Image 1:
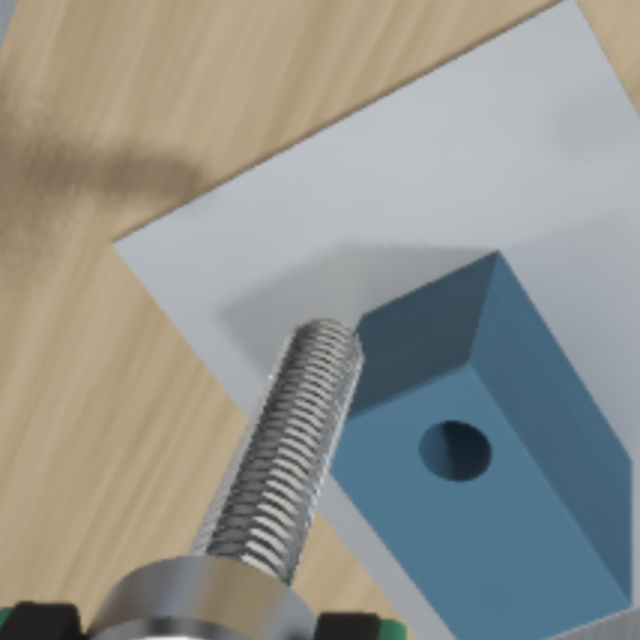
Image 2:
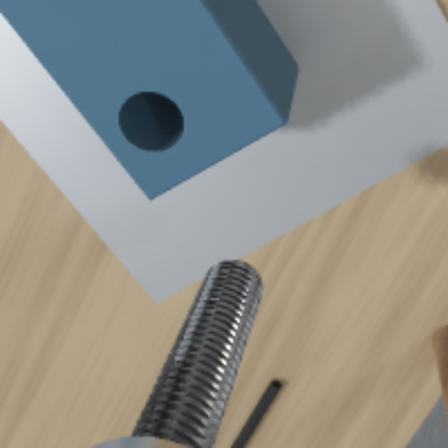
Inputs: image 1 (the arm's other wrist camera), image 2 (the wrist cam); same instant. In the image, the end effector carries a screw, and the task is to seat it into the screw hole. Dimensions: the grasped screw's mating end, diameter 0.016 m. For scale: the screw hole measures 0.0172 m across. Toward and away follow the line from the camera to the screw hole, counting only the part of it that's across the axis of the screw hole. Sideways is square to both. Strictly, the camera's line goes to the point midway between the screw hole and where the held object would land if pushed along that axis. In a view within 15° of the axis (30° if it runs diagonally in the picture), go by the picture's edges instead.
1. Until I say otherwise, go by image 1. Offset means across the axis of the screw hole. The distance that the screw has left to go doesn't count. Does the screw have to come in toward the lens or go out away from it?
out

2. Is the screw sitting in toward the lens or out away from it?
in

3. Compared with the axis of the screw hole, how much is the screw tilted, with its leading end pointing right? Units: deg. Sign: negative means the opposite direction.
-4

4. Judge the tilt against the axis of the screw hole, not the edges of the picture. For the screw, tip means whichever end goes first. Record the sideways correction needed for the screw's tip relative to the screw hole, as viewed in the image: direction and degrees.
Right, 4°

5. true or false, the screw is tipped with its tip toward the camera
false

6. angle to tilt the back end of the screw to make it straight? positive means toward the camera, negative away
-2°

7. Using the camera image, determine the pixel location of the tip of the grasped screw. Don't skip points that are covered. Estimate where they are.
[325, 350]

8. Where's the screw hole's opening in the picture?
[455, 451]

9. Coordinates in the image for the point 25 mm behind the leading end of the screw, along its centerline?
[295, 427]

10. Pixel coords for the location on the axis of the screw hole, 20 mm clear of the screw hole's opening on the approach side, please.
[440, 511]

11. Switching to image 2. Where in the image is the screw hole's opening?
[151, 122]

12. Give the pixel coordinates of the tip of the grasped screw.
[234, 283]

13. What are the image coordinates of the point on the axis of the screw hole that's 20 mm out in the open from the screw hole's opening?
[131, 150]

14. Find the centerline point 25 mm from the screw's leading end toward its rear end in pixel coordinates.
[212, 341]

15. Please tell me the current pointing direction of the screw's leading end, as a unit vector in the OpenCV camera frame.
[-0.01, -0.39, 0.92]

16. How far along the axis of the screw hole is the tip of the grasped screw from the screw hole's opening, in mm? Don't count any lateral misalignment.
20.1 mm

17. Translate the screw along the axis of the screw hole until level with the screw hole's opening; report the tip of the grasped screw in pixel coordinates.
[244, 246]

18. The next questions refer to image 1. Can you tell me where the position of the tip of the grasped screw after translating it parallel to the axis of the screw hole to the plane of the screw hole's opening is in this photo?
[351, 300]

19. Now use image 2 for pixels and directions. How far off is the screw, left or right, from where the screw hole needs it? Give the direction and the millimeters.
36.4 mm right

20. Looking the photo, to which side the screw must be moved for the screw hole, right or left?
Left
